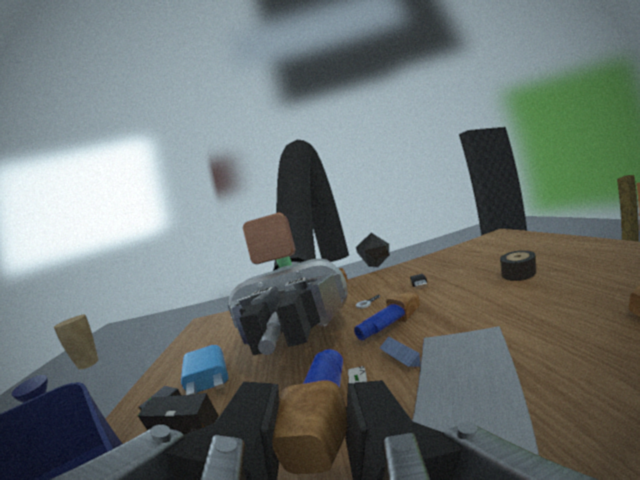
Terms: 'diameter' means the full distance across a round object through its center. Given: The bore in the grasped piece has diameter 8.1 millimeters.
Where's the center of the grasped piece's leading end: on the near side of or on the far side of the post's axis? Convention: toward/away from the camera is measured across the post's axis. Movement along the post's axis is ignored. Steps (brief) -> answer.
Leading end at (330, 361), post at (266, 347)
Gap along the axis ≈ 1.2 mm
Pushed straight on, it lands at (329, 360)
Its miss has a component of 4.9 px to the far side
Scale that way ≈ 1.89 px/mm
Offset = 4.9 / 1.89 = 2.6 mm
Answer: far side
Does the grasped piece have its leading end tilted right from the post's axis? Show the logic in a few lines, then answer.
Leading end at (330, 361)
50 mm back along its center line: (311, 423)
If it were straight, that would be at (340, 426)
The difference has a component of 29.0 px left
At about 3.3 px/mm, that's 29.0 / 3.3 = 8.8 mm
Its back end leans asin(8.8 / 50) = 10° that way, so its leading end points right
Answer: yes
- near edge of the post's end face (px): (266, 340)
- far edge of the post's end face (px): (265, 354)
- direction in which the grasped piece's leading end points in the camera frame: [0.14, 0.03, 0.99]
